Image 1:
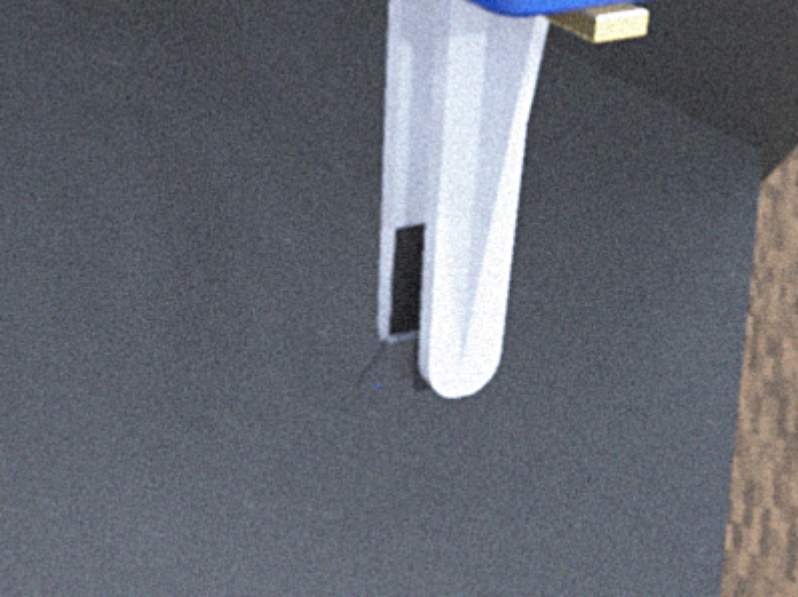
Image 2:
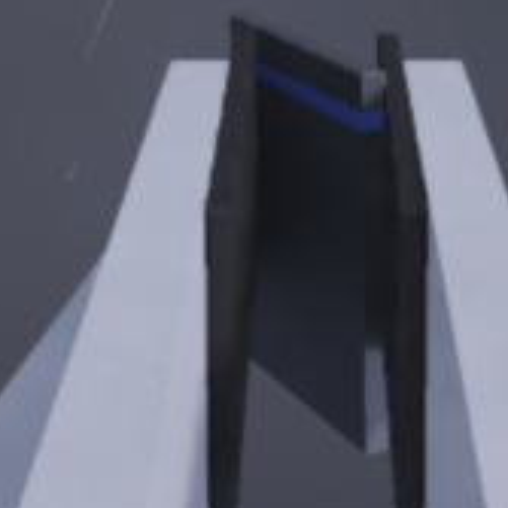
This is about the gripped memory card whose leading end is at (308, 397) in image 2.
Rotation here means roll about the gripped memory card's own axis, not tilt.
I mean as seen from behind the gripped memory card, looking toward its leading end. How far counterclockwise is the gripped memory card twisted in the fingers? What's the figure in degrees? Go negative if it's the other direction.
+28

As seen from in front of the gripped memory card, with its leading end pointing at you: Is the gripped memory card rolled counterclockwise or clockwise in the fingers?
clockwise
